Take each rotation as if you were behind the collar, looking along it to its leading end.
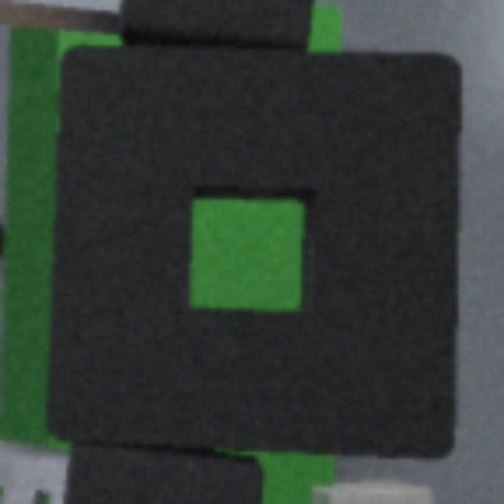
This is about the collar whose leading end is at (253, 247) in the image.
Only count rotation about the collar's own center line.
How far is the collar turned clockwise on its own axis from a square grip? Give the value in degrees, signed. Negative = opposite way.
4
